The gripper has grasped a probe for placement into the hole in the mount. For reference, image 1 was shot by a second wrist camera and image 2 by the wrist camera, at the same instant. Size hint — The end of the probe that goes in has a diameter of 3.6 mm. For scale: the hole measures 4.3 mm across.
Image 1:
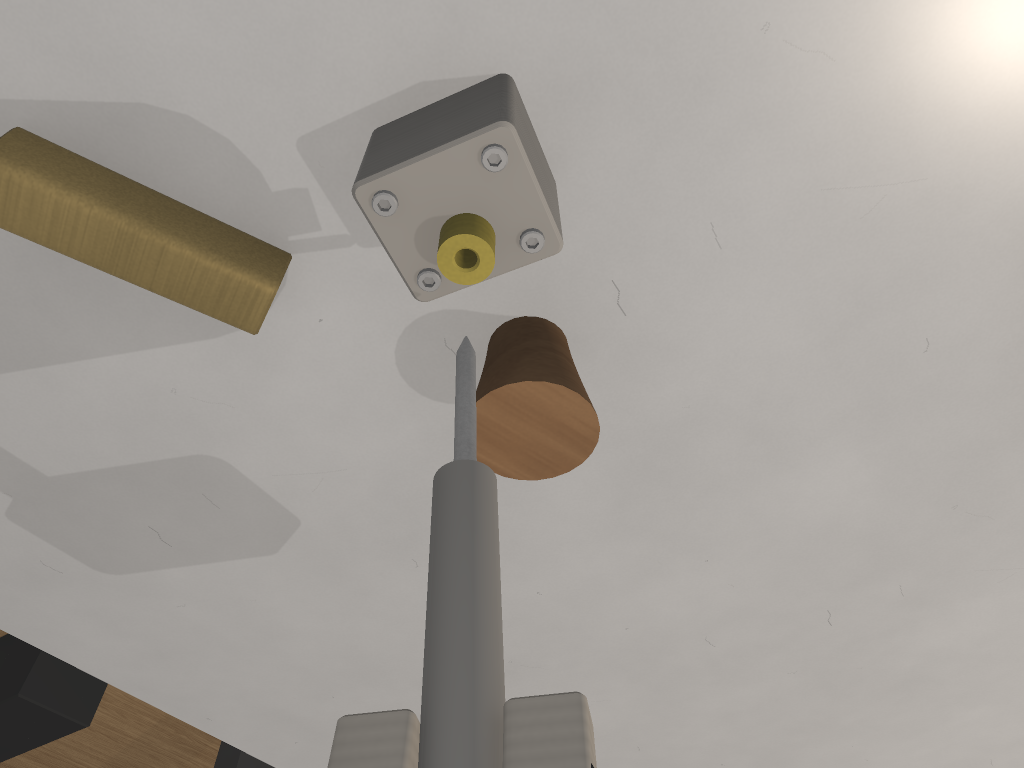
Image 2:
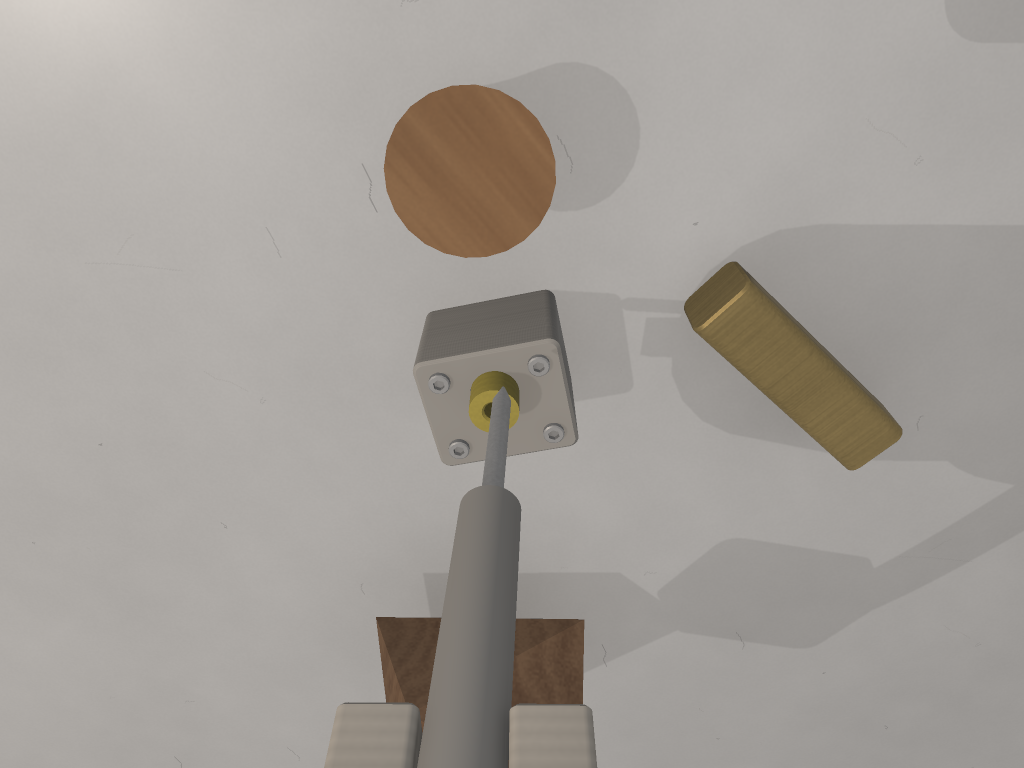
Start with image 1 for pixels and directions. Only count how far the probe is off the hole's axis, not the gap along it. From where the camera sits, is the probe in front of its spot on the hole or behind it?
behind
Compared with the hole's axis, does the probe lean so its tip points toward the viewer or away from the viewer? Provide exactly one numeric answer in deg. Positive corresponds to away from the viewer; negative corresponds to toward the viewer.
0
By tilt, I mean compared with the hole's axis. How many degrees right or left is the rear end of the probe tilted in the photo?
2° right.
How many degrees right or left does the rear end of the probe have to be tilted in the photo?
2° left.
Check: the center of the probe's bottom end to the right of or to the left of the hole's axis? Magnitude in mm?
right, 1.1 mm
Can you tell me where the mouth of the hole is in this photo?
(465, 260)
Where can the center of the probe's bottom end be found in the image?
(466, 337)
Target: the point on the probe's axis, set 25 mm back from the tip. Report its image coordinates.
(465, 425)
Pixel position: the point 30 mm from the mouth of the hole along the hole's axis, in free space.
(458, 356)
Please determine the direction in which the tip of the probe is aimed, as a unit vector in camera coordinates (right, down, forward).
[-0.04, -0.64, 0.77]
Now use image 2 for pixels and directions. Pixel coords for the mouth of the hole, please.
(493, 412)
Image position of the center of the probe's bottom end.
(503, 387)
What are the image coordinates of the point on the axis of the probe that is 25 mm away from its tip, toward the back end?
(495, 461)
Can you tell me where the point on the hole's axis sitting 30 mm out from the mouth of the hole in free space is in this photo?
(489, 500)
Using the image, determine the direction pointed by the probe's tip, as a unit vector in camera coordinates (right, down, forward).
[0.04, -0.50, 0.86]
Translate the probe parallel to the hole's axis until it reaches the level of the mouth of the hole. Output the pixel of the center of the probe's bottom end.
(504, 366)
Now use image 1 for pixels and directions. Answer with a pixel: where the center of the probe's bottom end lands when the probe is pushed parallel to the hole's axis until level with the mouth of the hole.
(467, 311)
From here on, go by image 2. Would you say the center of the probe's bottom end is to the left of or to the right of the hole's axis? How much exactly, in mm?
right, 1.7 mm
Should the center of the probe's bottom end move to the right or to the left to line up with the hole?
left
